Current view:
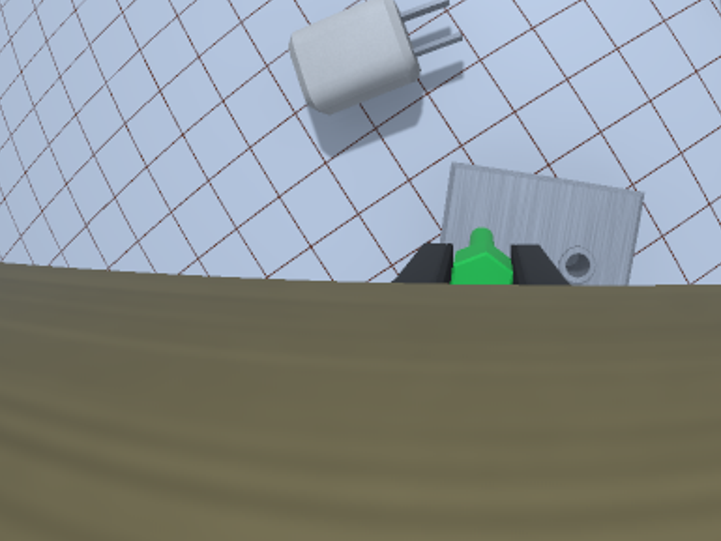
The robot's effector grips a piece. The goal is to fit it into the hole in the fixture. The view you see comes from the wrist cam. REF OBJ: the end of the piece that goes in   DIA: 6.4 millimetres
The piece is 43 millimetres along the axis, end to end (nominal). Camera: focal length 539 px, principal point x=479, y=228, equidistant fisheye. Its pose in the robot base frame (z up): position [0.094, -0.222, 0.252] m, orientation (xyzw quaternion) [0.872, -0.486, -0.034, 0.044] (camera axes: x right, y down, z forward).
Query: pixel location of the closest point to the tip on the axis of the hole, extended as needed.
x=585, y=273

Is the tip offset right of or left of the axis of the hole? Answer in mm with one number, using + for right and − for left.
-28

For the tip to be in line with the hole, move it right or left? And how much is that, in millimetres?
28 mm right

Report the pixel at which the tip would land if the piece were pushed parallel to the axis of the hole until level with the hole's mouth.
x=482, y=233

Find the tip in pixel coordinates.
x=481, y=238

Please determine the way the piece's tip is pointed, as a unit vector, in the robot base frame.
[0.07, 0.05, -1.00]

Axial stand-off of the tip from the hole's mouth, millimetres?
Hard to tell from nearly end-on: probably 10 to 27 mm. A look from the side would help.

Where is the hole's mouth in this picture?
x=578, y=265

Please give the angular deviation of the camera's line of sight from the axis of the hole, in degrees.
14.0

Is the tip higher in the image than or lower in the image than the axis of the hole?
Higher

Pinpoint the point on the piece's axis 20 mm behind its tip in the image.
x=481, y=256

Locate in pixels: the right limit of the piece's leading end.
x=491, y=238

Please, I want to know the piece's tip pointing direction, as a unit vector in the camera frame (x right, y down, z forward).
[0.01, -0.20, 0.98]

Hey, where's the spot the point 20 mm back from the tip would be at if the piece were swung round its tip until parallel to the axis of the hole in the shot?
x=480, y=249

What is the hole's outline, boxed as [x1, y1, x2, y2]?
[566, 253, 589, 277]

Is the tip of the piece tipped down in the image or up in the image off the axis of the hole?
Up

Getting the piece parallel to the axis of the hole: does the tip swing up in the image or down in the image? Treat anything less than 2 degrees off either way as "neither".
Down

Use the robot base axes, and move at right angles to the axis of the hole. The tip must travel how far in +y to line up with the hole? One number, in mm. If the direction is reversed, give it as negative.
-29

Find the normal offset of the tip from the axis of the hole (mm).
30

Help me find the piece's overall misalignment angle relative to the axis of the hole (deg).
5.0
